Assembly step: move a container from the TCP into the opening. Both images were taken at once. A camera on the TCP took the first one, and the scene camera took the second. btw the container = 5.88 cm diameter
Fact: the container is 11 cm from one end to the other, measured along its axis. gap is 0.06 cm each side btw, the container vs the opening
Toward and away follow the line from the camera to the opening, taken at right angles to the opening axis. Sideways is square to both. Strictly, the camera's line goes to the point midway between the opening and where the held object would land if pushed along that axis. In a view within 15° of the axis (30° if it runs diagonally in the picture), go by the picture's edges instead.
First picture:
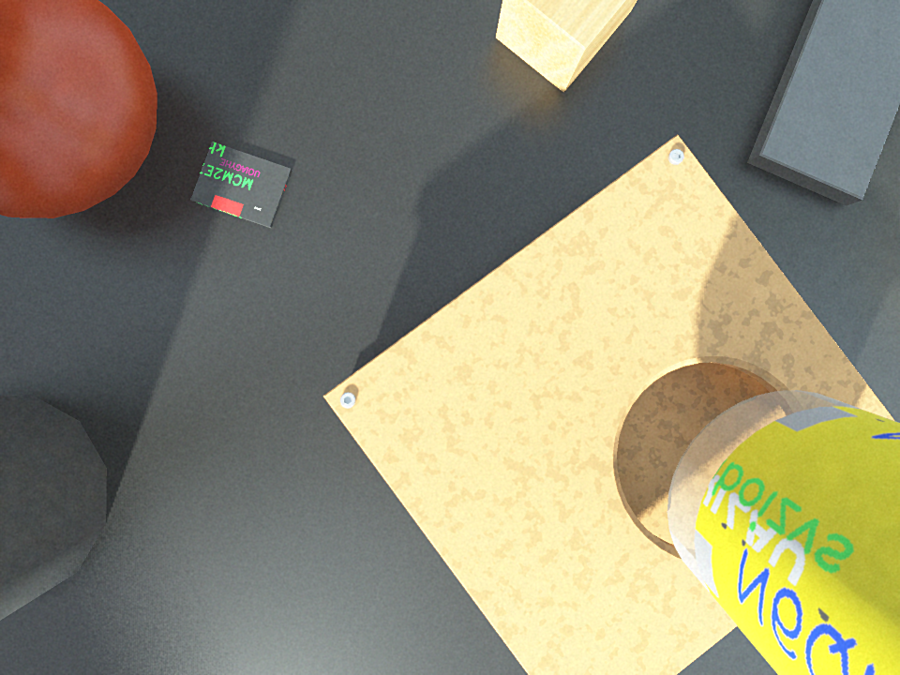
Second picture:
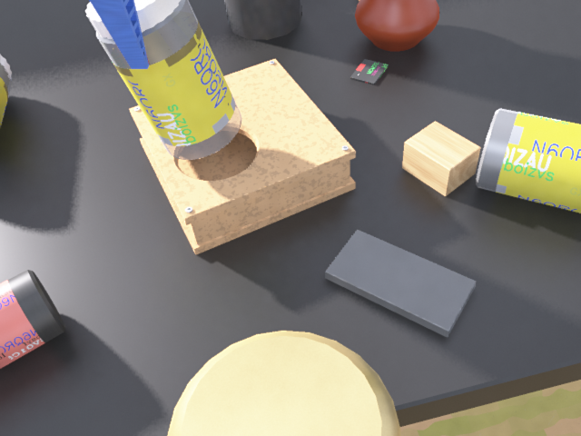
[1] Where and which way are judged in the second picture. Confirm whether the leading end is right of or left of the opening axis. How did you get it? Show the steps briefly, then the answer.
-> Leading end at (204, 132), opening at (216, 150)
Gap along the axis ≈ 19.6 mm
Pushed straight in, it lands at (209, 152)
Its miss has a component of 7.7 px left
Scale that way ≈ 1.36 px/mm
Offset = 7.7 / 1.36 = 5.7 mm
So: left

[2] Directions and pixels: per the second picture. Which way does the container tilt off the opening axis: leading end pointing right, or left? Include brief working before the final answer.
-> Leading end at (204, 132)
50 mm back along its center line: (173, 75)
If it were straight, that would be at (190, 73)
The difference has a component of 16.4 px left
At about 1.54 px/mm, that's 16.4 / 1.54 = 10.6 mm
Its back end leans asin(10.6 / 50) = 12° that way, so its leading end points right
So: right

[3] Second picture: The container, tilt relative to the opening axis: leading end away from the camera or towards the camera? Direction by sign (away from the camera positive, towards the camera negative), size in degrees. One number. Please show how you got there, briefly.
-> If it were straight, the container would be seen about 51° from end-on
It's seen about 55° from end-on
Its back end leans 55 - 51 = 4° away from the camera, so its leading end points towards the camera
So: -4
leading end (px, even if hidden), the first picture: (770, 493)
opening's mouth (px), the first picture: (715, 460)
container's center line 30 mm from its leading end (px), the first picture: (874, 566)
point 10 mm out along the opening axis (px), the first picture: (735, 467)
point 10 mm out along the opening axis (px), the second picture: (214, 140)
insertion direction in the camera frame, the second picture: [0.08, 0.66, 0.75]
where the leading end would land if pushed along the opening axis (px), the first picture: (726, 475)

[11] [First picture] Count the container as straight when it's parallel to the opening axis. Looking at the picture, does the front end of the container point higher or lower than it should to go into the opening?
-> higher
